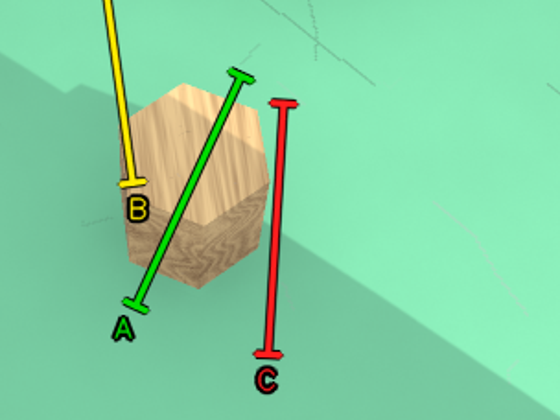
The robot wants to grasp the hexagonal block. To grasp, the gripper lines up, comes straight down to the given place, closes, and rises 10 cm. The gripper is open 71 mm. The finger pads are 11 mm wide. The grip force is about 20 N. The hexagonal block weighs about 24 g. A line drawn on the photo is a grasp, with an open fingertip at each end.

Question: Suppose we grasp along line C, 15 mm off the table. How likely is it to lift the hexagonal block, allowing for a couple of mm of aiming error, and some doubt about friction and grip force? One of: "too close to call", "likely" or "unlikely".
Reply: unlikely
